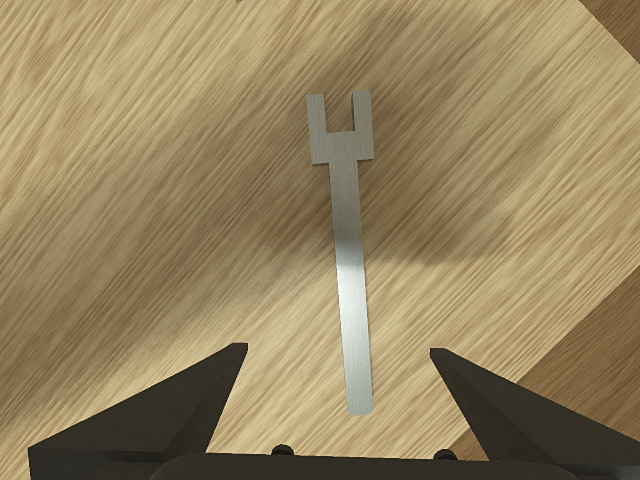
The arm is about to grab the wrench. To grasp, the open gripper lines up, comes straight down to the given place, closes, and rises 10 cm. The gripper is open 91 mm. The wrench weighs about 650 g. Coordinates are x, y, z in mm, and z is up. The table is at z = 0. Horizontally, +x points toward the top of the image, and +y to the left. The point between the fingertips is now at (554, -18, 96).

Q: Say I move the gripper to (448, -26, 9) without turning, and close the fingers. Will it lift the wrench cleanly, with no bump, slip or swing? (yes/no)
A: no

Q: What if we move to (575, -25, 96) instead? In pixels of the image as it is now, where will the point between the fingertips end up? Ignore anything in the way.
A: (354, 309)

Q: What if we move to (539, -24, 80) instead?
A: (347, 360)

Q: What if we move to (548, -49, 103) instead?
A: (404, 371)

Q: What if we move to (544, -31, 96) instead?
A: (364, 369)

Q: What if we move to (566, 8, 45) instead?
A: (296, 295)

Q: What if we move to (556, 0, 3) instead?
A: (311, 290)

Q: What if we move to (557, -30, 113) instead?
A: (370, 363)

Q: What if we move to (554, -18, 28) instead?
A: (333, 302)
